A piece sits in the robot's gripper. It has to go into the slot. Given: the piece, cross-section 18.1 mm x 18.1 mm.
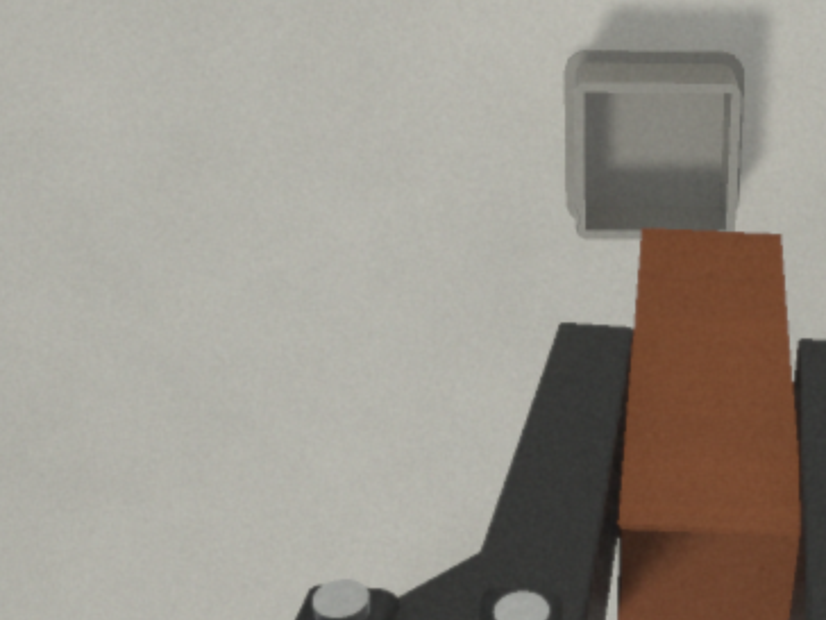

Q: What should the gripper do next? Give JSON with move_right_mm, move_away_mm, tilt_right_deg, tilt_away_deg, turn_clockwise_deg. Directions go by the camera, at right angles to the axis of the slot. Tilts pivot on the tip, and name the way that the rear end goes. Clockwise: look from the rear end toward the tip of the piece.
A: {"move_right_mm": -4.7, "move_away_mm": 3.4, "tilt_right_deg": 6, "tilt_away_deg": -11, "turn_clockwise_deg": -1}
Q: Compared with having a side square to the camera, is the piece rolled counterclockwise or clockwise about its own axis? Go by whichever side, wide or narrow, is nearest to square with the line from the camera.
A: Clockwise
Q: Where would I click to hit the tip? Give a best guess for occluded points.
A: x=708, y=286
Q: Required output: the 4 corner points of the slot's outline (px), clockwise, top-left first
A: x=584, y=92, x=731, y=93, x=725, y=230, x=585, y=230
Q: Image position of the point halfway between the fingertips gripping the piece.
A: x=711, y=399
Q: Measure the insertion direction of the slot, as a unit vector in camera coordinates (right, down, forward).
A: [-0.07, -0.42, 0.90]
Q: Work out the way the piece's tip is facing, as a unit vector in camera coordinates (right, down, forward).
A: [0.01, -0.59, 0.81]
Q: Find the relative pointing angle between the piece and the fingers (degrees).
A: 5 degrees
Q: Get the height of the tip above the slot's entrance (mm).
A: 63.8 mm
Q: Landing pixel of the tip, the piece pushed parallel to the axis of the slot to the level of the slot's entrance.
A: x=680, y=140
